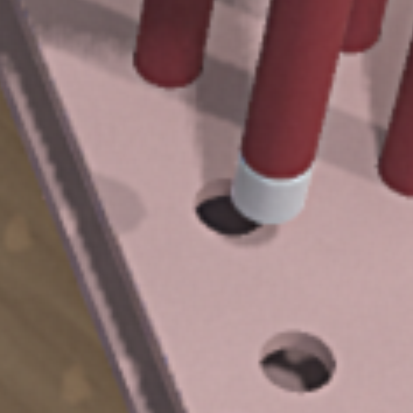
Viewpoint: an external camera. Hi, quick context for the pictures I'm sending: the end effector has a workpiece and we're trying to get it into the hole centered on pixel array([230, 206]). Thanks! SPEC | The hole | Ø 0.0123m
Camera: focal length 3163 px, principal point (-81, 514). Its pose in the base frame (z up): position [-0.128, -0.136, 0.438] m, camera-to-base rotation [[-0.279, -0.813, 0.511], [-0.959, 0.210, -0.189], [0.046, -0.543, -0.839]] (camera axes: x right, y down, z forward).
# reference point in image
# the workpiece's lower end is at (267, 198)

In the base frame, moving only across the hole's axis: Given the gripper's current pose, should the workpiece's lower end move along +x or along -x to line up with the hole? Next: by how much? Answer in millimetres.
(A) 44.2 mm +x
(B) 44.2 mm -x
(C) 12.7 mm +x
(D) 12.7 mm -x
C
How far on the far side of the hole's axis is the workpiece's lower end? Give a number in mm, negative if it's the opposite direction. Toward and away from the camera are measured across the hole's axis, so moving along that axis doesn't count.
-11.4
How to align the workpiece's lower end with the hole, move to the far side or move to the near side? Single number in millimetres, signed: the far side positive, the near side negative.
+11.4
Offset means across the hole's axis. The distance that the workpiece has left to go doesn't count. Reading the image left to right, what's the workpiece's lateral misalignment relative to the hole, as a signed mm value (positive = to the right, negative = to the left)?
+5.5 mm
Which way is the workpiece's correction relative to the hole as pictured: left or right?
Left
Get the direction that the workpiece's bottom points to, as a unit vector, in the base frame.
[0.00, 0.00, -1.00]
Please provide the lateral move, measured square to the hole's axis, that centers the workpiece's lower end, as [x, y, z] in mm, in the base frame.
[12.7, -0.7, 0.0]
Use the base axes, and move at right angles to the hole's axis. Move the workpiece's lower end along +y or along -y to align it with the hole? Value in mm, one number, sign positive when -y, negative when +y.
+0.7
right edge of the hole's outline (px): (267, 214)
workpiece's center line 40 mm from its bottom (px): (304, 29)
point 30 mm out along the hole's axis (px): (255, 88)
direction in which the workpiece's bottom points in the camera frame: [-0.05, 0.54, 0.84]
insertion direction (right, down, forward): [-0.05, 0.54, 0.84]
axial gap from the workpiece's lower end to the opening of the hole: 17.7 mm
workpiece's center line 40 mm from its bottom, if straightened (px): (304, 29)
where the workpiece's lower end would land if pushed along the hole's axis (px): (252, 266)
